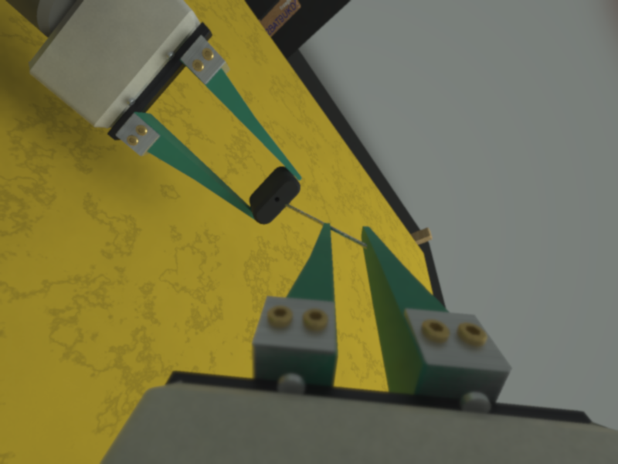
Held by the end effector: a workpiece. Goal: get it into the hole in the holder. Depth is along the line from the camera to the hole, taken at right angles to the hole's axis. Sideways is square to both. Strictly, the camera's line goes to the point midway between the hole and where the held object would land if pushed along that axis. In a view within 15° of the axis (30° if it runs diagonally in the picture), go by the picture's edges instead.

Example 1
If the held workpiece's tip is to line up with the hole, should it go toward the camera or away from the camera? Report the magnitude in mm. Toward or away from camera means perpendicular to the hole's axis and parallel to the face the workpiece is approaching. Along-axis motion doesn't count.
Toward, 1.7 mm
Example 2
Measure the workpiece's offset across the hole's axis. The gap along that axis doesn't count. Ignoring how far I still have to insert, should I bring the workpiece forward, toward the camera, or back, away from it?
I should bring it forward.
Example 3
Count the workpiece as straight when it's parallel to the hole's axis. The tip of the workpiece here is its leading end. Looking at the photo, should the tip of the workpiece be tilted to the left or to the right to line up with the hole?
To the right.
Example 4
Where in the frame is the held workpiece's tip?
[284, 204]
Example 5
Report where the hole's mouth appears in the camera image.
[276, 199]
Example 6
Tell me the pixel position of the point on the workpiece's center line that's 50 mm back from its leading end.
[339, 232]
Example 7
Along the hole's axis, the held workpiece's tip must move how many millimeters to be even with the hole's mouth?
8.2 mm
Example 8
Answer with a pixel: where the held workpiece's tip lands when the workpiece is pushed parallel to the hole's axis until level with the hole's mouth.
[282, 199]
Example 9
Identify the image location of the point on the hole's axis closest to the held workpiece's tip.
[279, 204]
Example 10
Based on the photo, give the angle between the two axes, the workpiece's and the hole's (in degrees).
21.7°
